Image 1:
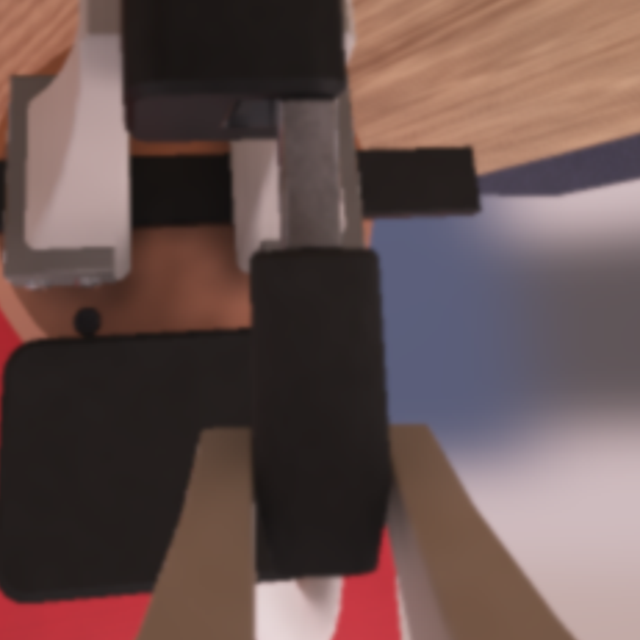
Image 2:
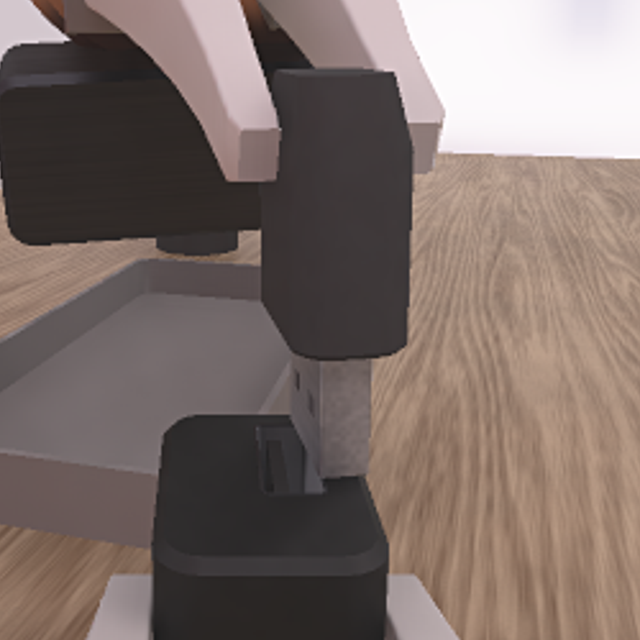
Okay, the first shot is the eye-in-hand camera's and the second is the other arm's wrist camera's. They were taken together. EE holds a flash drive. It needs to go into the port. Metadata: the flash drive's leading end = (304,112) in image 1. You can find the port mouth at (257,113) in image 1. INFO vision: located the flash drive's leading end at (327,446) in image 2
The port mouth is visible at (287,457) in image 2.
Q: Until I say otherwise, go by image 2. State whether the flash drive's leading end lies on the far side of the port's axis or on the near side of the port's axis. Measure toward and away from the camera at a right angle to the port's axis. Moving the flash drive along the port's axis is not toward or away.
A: far side
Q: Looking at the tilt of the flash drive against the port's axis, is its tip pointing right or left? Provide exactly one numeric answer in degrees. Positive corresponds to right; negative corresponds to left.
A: 1
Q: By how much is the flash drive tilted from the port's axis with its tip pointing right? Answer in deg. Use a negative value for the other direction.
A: 1
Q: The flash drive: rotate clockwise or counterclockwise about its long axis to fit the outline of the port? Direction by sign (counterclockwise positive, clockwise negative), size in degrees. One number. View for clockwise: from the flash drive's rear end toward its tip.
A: -7
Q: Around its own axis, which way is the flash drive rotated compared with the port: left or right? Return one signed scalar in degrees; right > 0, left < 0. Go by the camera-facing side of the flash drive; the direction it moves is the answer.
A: 7
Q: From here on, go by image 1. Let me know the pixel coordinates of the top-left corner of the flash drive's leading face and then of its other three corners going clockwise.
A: (280,98), (336,97), (324,124), (276,125)
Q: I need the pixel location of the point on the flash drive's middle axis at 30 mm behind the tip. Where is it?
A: (318,487)
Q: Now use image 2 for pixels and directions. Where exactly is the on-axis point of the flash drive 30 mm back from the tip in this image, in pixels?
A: (330,124)
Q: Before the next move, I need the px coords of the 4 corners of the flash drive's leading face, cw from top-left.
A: (290,420), (334,416), (370,476), (320,481)
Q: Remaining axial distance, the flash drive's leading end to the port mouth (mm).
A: 0.3 mm
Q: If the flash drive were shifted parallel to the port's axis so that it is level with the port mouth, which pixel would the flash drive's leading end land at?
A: (327,449)
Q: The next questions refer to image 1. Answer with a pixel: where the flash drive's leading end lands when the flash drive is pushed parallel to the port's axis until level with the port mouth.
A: (303,109)
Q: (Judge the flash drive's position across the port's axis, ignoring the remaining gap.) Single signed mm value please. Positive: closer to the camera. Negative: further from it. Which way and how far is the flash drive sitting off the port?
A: 0.9
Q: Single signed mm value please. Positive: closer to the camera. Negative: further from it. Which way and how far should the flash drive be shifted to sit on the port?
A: -0.9
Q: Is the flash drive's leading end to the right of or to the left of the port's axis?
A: right
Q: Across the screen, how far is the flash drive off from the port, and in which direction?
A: 4.1 mm to the right
